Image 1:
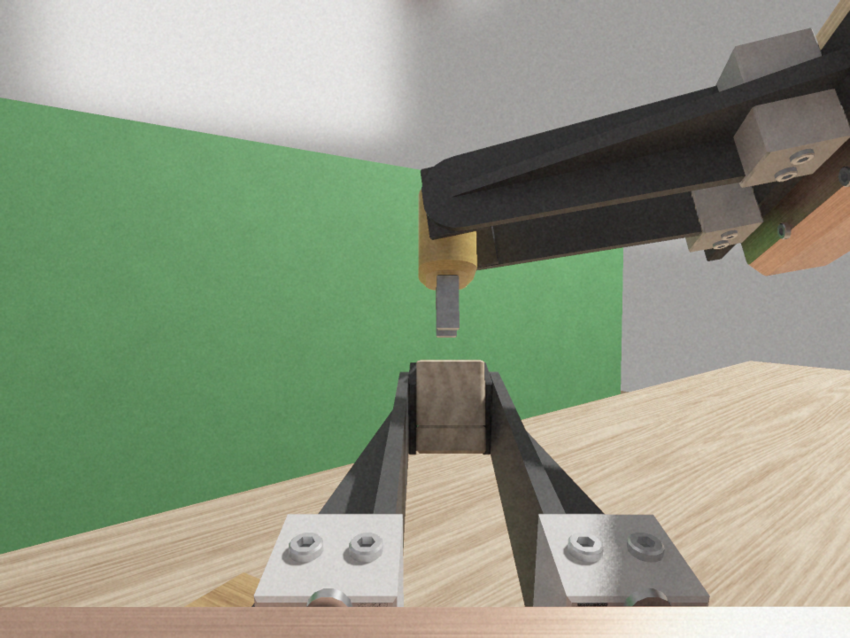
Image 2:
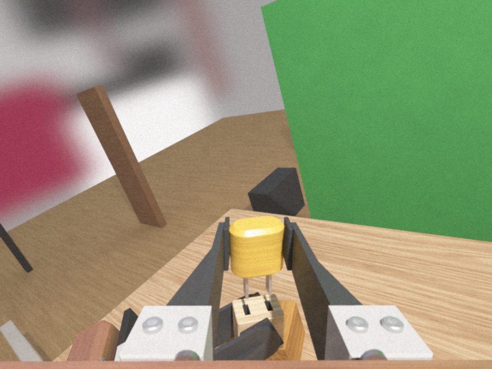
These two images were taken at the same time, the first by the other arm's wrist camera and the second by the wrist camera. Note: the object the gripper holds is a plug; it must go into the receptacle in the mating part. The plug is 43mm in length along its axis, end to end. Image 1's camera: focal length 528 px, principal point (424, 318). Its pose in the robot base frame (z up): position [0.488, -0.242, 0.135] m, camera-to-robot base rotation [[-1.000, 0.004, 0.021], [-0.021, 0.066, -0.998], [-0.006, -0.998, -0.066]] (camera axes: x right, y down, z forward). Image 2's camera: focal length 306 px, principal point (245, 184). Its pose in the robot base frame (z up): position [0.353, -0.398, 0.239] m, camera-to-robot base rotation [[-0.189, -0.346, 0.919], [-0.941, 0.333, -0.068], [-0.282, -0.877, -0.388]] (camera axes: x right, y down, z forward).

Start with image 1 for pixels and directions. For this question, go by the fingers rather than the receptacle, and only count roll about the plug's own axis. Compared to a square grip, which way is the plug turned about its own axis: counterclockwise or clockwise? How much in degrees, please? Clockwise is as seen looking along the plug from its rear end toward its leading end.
counterclockwise, 12°
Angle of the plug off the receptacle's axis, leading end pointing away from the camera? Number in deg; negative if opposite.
0
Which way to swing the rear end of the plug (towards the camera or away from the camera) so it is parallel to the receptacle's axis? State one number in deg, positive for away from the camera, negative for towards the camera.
0
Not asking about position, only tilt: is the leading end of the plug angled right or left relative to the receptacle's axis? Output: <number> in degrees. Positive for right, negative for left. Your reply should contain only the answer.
0
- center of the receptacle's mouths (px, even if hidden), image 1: (448, 365)
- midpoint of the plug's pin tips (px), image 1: (447, 333)
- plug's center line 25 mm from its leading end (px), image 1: (446, 252)
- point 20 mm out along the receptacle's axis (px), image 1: (447, 298)
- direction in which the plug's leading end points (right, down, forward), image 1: [0.00, 0.98, -0.20]
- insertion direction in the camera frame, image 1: [0.00, 0.98, -0.20]
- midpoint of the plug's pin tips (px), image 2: (257, 293)
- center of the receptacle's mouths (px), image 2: (257, 307)
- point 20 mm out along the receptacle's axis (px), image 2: (257, 277)
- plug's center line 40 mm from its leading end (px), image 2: (256, 228)
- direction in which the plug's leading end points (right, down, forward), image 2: [0.02, 0.93, 0.36]
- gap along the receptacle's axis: 0.009 m
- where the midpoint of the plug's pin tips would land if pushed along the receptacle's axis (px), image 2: (257, 307)
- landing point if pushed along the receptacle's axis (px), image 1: (447, 365)
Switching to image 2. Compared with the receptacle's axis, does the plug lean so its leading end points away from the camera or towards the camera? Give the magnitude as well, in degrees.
0°
